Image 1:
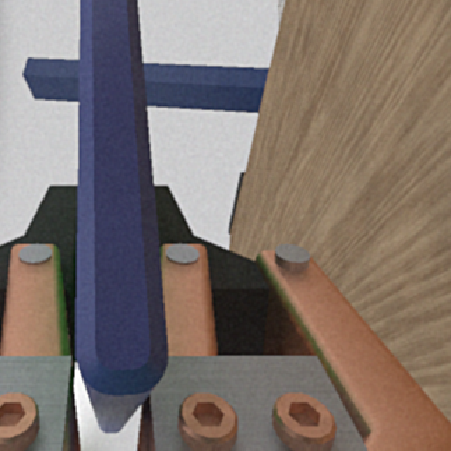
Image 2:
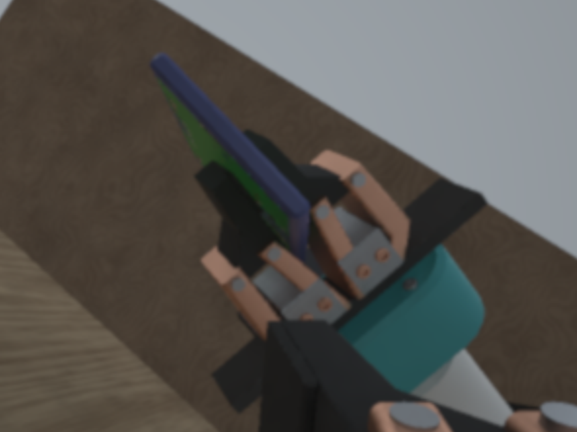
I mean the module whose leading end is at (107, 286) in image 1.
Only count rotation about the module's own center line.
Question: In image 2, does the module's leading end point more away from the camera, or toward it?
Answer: Toward
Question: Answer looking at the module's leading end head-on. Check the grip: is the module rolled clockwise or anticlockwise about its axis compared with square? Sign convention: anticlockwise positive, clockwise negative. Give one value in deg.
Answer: -2
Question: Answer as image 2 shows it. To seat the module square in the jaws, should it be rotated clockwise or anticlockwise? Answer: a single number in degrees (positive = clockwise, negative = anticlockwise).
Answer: -2
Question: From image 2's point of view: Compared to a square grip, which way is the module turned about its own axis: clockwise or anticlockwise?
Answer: Clockwise
